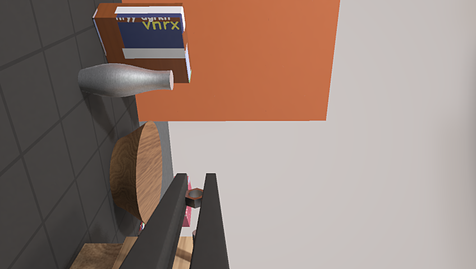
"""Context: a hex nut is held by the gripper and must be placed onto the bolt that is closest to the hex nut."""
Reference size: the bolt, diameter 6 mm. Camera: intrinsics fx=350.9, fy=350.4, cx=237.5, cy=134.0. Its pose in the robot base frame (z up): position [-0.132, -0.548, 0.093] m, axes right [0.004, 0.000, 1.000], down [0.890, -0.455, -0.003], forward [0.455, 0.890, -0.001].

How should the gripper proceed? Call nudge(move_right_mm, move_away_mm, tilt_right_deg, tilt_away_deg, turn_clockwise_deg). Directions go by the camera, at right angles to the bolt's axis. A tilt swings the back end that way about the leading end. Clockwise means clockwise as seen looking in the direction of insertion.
nudge(0.0, 0.5, 0, 0, 0)
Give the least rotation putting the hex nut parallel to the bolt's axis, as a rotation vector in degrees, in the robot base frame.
[0, 0, 0]
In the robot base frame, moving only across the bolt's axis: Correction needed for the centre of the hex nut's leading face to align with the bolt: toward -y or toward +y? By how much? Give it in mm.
0 mm
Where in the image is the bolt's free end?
(197, 232)
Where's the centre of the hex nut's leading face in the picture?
(196, 202)
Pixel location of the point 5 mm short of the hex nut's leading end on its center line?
(195, 193)
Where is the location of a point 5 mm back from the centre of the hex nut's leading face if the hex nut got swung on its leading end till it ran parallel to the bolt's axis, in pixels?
(195, 193)
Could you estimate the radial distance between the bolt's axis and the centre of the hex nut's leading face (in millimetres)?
0 mm
